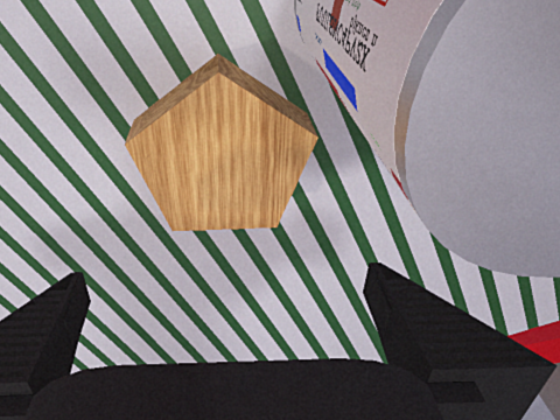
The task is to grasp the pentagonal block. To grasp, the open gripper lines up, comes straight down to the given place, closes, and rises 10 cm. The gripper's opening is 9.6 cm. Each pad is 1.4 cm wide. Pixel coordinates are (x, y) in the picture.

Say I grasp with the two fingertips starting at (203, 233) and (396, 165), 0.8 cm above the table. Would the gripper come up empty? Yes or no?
Yes
